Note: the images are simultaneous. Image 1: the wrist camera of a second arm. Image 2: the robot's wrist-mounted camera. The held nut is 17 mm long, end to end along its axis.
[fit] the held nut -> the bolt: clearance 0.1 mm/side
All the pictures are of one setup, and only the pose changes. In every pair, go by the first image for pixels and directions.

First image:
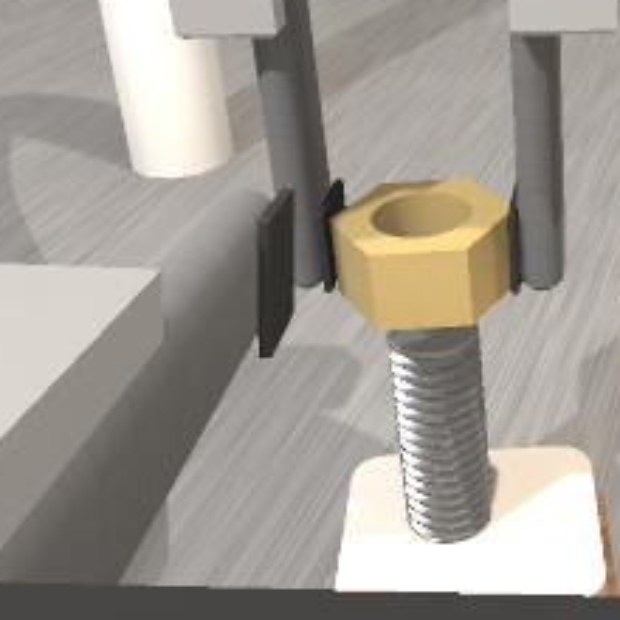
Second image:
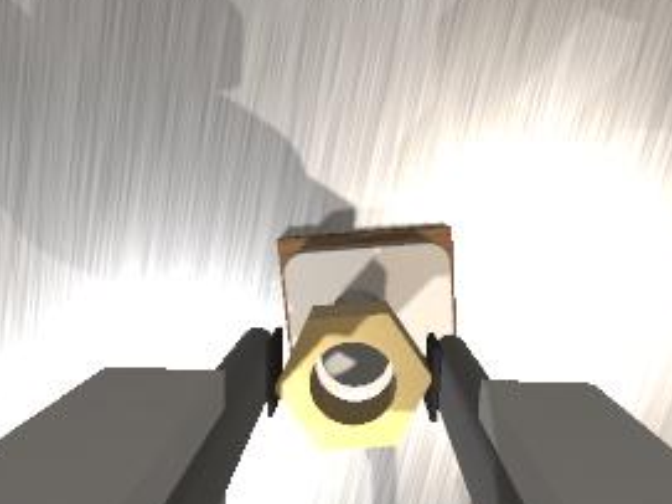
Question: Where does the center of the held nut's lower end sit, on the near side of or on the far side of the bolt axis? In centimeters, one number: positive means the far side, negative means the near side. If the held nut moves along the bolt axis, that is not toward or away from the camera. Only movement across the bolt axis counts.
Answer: 0.0

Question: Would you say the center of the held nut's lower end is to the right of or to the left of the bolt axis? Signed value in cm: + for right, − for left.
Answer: 0.0
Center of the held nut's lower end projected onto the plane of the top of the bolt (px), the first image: [432, 328]
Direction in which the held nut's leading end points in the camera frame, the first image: [0.06, 0.89, 0.45]

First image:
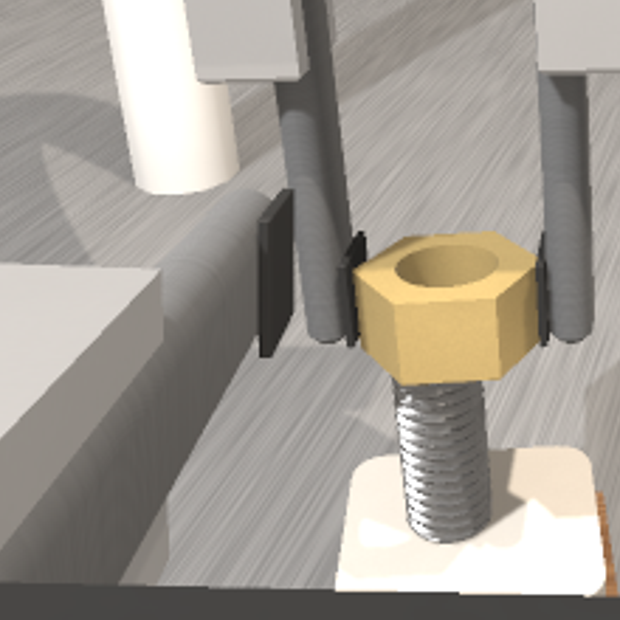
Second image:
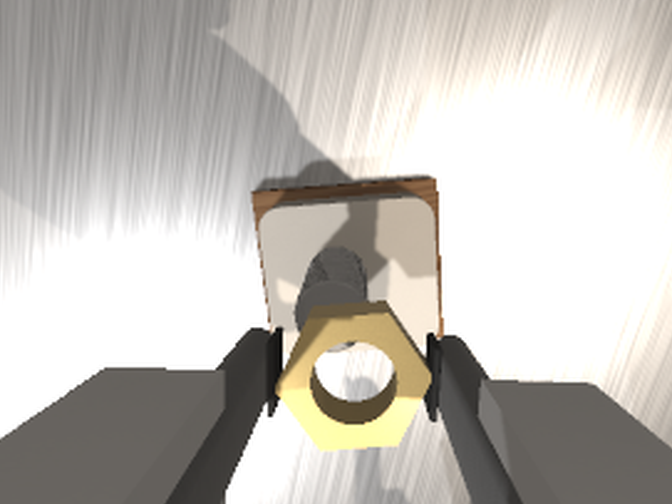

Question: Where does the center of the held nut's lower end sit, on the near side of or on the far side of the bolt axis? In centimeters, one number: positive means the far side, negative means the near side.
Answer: -1.2

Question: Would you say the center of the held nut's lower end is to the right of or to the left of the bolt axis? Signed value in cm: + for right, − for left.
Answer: 0.4
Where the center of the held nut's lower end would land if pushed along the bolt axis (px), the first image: [454, 358]
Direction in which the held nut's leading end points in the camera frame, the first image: [0.05, 0.93, 0.37]
